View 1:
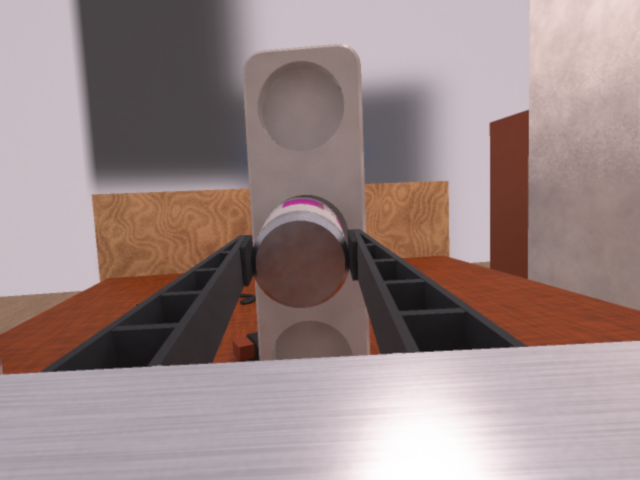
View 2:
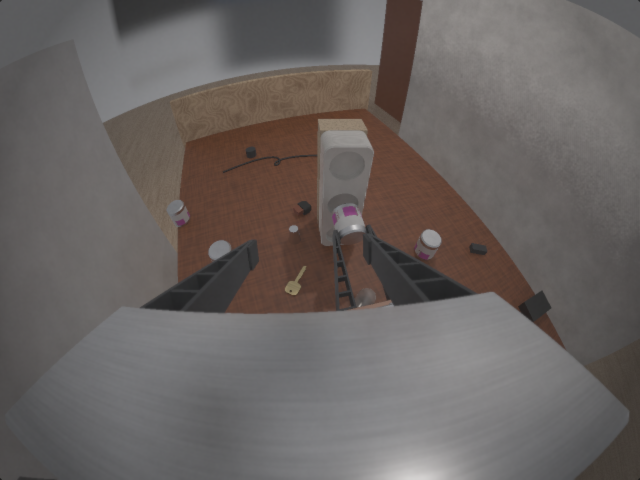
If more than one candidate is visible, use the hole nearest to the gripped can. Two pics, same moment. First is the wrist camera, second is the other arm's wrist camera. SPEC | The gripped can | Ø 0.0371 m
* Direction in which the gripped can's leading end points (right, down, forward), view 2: [-0.20, -0.87, 0.45]
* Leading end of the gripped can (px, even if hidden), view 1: (302, 235)
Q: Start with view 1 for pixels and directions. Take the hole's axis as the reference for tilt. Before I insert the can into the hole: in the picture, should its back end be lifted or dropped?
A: Lifted
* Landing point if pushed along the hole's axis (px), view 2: (343, 204)
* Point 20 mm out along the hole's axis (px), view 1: (300, 241)
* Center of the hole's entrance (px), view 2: (343, 205)
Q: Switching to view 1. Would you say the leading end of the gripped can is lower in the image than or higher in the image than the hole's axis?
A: Higher
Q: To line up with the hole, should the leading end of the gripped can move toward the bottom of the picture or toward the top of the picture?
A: Down
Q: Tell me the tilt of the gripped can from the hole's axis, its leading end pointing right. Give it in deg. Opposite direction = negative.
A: -7
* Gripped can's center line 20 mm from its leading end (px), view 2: (348, 223)
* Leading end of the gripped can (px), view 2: (344, 210)
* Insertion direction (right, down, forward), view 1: [0.11, -0.10, 0.99]
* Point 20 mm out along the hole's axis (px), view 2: (345, 216)
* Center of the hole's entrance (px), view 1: (306, 237)
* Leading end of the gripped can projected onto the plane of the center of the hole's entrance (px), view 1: (306, 233)
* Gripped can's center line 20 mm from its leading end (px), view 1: (301, 247)
